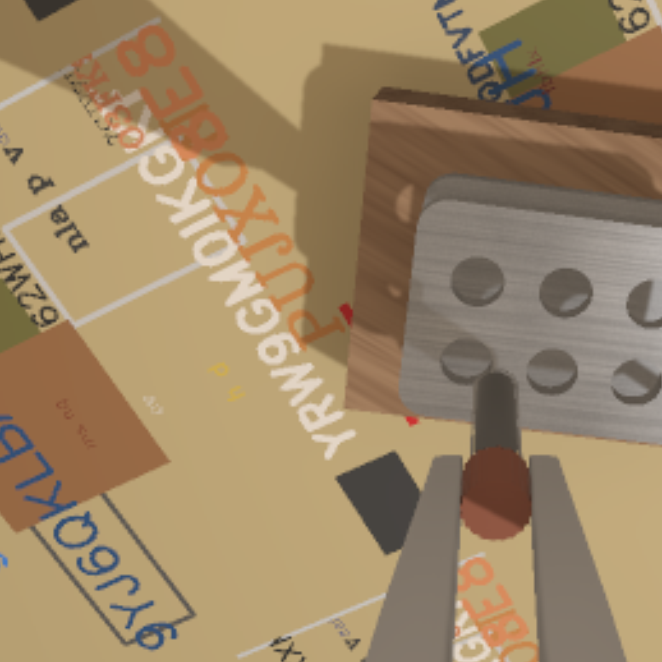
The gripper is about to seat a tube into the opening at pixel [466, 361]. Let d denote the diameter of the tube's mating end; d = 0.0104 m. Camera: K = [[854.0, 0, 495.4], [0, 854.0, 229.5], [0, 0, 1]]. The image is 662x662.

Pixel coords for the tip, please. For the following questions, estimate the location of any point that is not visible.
[495, 386]
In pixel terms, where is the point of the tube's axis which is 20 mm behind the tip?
[495, 432]
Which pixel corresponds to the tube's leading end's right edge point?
[516, 386]
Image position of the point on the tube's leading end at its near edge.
[496, 367]
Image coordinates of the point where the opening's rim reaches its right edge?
[492, 362]
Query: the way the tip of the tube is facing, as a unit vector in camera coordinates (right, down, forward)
[0.00, -0.31, 0.95]
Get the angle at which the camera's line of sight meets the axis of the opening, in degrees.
27.0 deg
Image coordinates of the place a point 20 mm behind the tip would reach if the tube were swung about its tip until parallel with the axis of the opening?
[496, 432]
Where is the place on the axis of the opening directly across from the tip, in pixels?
[465, 373]
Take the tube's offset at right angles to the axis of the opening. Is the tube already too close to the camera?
No
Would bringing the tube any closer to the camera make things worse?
No
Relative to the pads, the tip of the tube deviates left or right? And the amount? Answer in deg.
0.0 deg
